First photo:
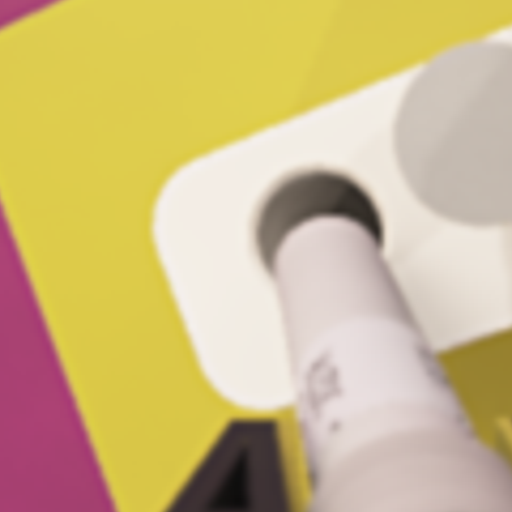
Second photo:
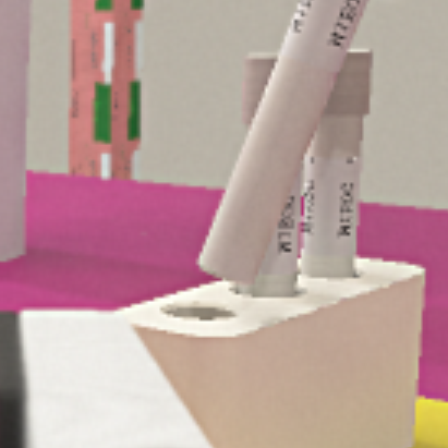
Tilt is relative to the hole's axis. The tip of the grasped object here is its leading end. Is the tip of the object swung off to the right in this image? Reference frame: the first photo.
No.
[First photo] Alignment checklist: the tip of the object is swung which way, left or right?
left
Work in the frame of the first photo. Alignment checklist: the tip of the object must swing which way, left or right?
right
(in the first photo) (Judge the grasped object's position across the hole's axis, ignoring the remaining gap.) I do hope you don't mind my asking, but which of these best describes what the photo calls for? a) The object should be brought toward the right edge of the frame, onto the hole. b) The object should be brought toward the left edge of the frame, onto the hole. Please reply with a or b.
b
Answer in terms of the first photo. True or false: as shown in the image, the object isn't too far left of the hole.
True
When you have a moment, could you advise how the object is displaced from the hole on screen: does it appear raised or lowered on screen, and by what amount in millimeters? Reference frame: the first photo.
Lowered, 3 mm
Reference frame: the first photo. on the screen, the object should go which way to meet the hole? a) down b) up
b
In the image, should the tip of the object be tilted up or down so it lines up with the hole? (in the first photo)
down
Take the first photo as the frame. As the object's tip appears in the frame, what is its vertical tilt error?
Tip tilted up
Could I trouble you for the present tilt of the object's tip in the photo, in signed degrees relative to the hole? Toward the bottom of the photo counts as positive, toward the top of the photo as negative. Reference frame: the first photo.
-9°
